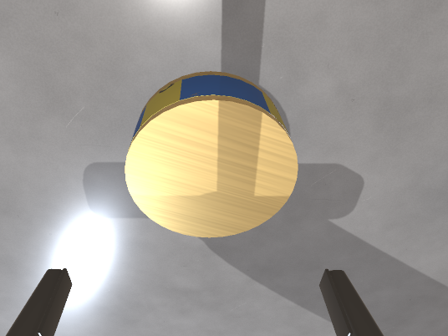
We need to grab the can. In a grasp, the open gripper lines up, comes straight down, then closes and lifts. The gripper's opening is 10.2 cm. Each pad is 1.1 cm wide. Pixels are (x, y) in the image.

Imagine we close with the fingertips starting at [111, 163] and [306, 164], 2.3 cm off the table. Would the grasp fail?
No
